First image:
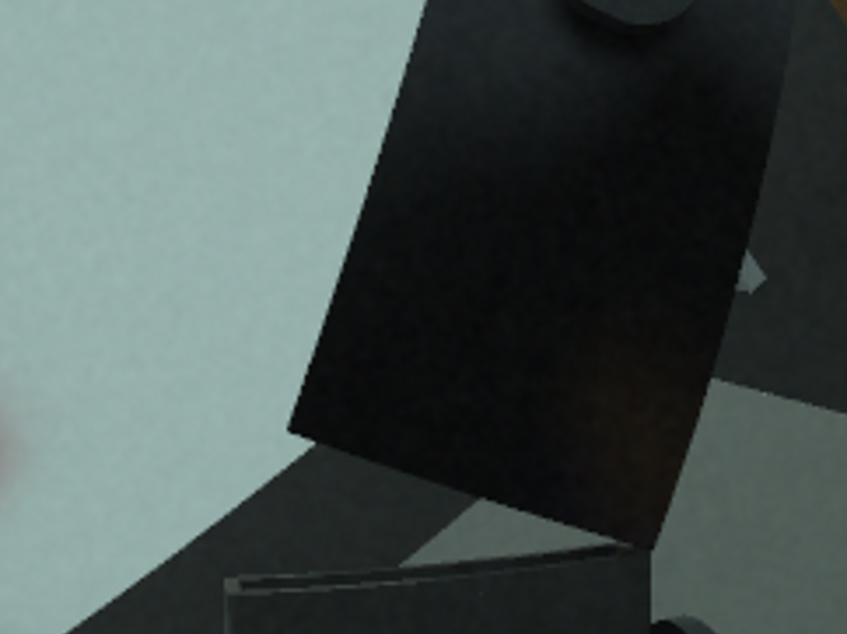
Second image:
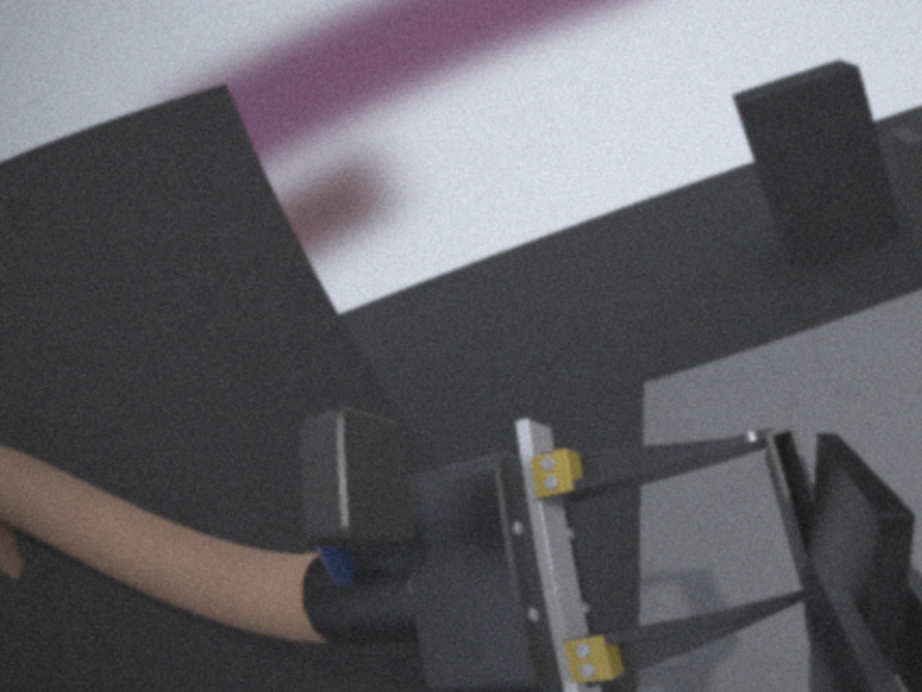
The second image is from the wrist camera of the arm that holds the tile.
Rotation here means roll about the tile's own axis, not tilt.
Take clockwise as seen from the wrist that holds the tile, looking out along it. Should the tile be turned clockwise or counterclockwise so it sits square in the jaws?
Counterclockwise

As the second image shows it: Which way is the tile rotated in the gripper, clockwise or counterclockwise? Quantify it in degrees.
6 degrees clockwise
